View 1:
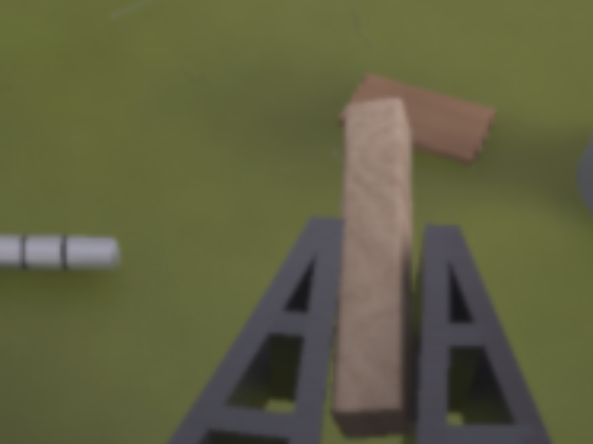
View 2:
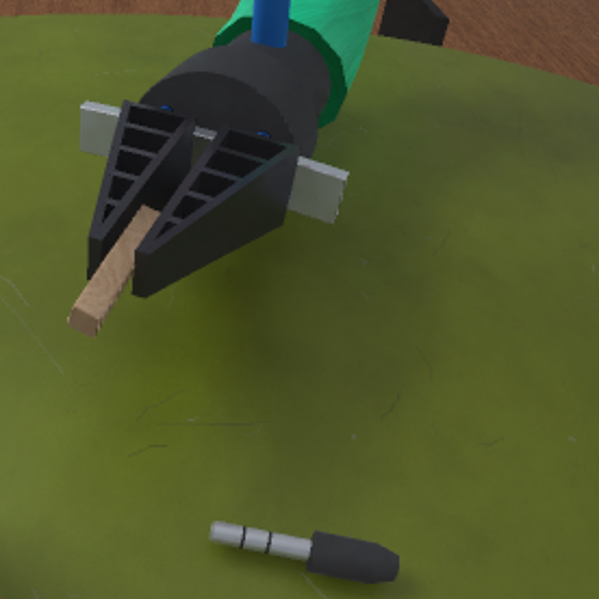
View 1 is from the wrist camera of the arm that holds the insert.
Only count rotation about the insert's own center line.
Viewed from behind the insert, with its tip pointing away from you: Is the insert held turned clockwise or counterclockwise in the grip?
counterclockwise
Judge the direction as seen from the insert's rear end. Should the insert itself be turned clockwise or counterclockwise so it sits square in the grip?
clockwise
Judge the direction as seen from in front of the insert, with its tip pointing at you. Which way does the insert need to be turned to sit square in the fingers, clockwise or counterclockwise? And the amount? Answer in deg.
15 degrees counterclockwise
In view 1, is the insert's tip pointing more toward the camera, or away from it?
away
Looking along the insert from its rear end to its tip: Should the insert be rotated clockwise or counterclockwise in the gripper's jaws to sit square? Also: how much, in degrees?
15 degrees clockwise
